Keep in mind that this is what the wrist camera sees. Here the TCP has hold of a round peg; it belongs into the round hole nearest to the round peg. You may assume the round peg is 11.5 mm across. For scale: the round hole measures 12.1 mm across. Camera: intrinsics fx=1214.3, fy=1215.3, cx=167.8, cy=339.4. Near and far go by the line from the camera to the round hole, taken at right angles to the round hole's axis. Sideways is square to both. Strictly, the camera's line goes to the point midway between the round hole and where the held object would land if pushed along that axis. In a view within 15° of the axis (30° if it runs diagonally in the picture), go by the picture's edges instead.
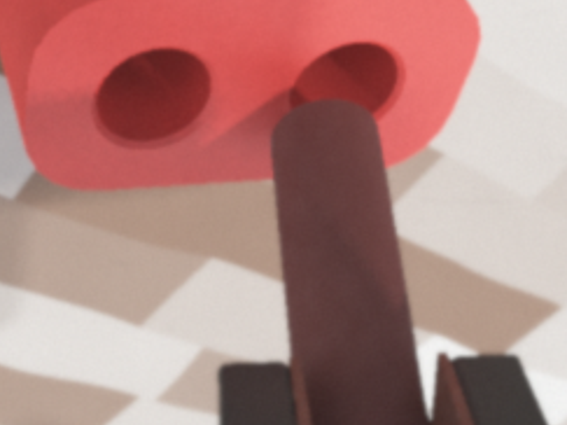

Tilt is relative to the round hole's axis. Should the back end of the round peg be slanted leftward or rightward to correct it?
It should be slanted rightward.
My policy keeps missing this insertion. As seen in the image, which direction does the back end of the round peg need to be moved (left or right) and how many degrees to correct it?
Right, 12 degrees
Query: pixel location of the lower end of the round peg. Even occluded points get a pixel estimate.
[323, 130]
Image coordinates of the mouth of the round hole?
[346, 92]
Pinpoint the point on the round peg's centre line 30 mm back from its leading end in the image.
[354, 360]
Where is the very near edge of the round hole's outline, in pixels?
[328, 55]
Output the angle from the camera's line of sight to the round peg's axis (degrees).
44°
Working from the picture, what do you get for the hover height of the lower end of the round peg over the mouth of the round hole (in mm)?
3.2 mm
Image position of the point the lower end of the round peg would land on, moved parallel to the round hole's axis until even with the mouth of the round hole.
[313, 111]
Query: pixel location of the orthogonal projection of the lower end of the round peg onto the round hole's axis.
[356, 111]
